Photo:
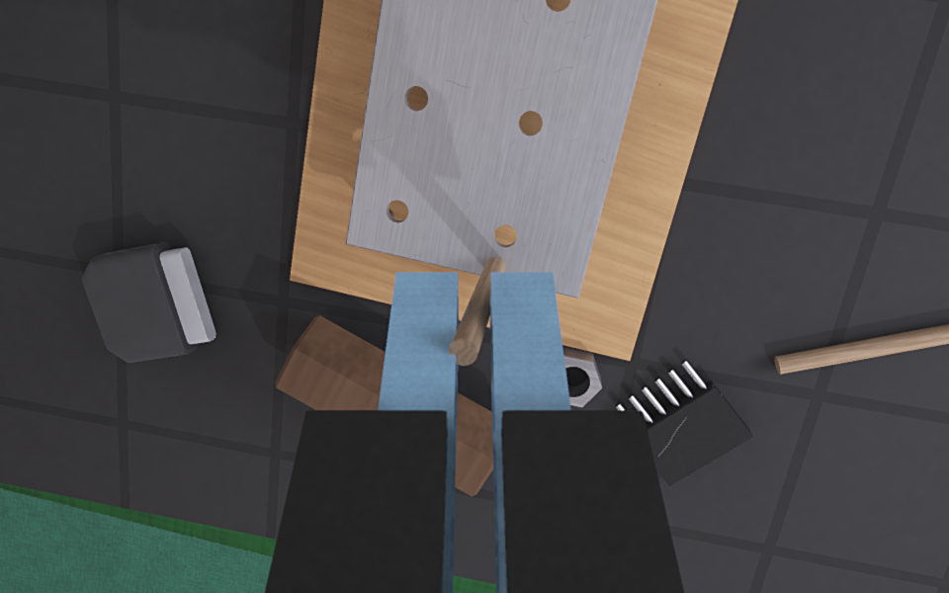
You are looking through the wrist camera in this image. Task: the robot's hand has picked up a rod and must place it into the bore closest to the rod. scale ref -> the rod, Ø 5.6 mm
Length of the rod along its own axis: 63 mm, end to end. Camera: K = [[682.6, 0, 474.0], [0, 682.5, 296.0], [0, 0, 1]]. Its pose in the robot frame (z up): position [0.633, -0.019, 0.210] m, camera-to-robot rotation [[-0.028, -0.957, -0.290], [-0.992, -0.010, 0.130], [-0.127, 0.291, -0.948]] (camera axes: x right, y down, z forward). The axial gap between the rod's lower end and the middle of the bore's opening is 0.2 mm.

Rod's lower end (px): (495, 266)
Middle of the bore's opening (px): (505, 236)
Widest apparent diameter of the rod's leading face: 20 px
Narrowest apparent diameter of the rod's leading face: 19 px
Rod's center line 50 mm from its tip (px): (471, 328)
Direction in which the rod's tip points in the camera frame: [0.13, -0.30, 0.94]
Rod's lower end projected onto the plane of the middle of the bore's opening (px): (495, 266)
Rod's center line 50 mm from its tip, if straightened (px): (472, 325)
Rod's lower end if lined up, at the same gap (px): (505, 236)

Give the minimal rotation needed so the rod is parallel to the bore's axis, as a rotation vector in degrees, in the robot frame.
[0, 1, 0]

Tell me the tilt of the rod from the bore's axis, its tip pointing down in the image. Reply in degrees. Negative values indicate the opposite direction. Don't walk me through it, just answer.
-1

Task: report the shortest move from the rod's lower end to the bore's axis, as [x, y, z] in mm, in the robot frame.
[8.6, -2.9, 0.0]

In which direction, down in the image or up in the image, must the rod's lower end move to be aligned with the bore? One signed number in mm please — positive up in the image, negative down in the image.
9

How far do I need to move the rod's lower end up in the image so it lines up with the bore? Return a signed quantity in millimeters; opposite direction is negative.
9

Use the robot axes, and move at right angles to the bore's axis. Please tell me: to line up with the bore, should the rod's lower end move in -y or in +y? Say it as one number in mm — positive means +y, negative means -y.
-3

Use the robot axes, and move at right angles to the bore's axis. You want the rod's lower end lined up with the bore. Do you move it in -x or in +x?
+x
